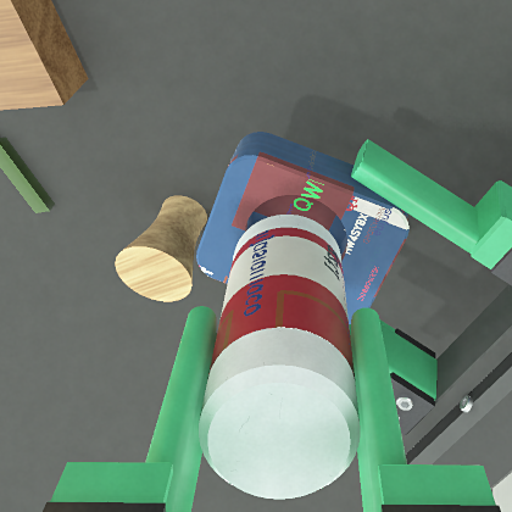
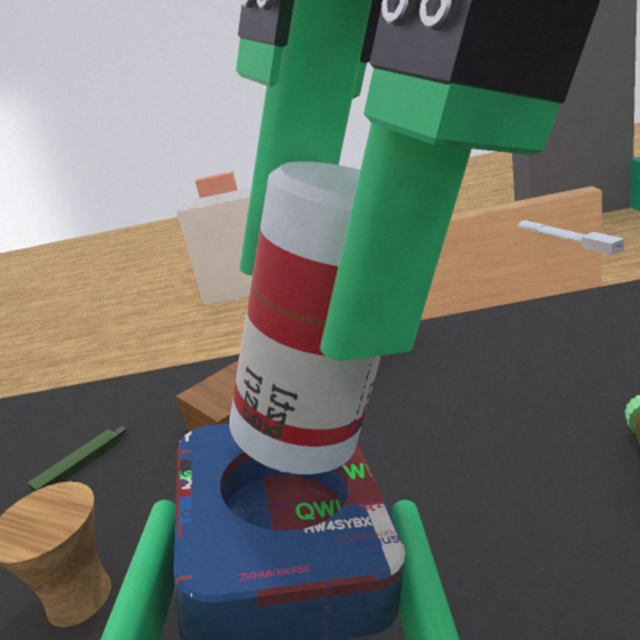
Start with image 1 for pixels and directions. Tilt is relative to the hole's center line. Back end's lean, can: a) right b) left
a
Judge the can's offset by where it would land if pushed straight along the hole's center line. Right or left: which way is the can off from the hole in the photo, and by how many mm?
Left, 1.1 mm
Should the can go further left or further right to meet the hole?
right
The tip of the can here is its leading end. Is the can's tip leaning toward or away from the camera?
It's leaning away from the camera.
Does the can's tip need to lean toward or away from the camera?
It needs to lean toward the camera.
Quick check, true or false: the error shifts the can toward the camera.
True
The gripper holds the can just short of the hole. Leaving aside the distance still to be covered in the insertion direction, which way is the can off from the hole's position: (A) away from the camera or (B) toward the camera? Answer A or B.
B
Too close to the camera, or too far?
Too close.
